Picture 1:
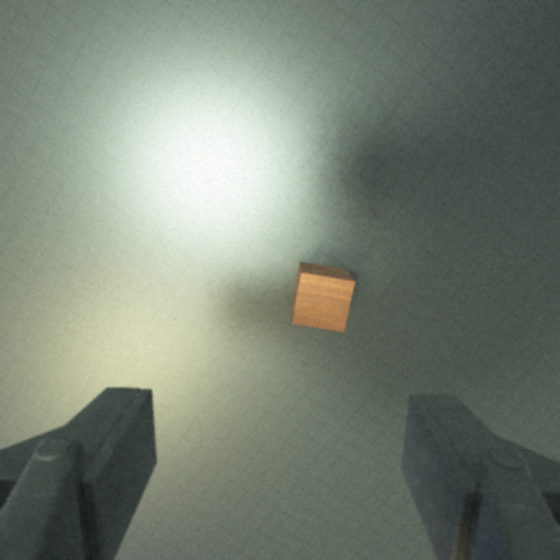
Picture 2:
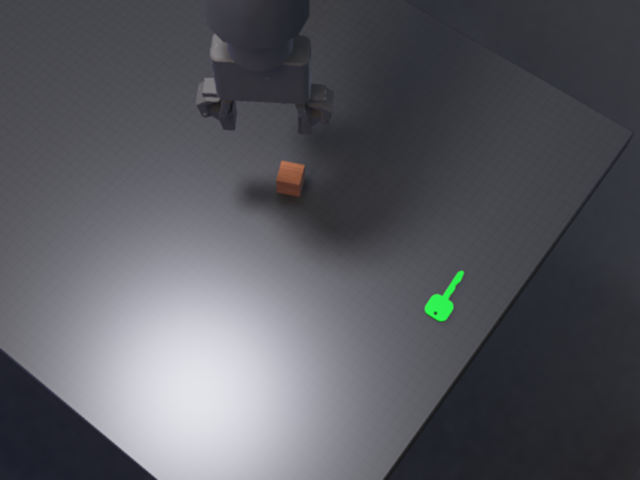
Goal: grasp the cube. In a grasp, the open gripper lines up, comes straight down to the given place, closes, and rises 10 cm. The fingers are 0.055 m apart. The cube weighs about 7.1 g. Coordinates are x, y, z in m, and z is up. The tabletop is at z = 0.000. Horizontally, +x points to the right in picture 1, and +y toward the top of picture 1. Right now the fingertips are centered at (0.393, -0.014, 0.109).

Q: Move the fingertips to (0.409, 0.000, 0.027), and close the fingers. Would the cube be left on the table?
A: Yes.

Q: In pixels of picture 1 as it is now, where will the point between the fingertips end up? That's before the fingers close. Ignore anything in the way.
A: (321, 275)

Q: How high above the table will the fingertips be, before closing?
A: 0.027 m

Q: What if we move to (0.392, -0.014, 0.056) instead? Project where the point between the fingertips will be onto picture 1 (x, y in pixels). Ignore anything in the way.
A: (278, 336)

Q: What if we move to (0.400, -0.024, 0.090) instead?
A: (307, 417)
